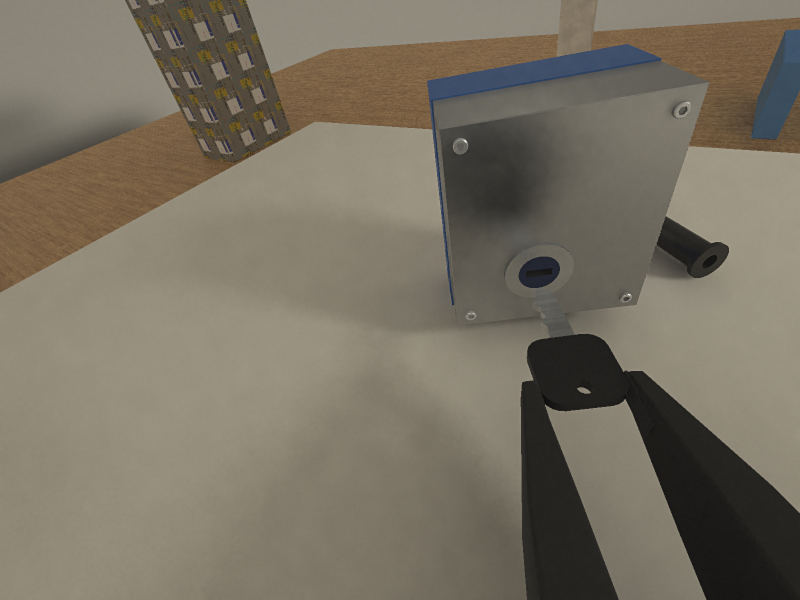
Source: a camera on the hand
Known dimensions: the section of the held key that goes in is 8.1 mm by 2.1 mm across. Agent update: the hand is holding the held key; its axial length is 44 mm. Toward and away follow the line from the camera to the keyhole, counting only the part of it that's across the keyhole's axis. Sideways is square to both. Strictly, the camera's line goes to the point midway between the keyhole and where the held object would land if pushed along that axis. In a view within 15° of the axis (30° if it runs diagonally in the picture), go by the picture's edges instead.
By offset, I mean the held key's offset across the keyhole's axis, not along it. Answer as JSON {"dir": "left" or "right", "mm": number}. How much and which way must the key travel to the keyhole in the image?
{"dir": "right", "mm": 2.5}
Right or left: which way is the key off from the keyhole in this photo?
It's off to the left.
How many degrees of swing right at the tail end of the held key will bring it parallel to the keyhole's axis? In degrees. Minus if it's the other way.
-2
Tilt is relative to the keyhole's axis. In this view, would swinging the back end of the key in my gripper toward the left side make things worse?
No
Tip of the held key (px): (537, 290)
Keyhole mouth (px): (539, 272)
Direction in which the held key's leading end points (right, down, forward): [-0.03, -0.66, 0.75]
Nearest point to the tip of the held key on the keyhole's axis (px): (546, 289)
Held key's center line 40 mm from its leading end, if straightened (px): (578, 391)
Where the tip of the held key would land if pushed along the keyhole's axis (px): (531, 273)
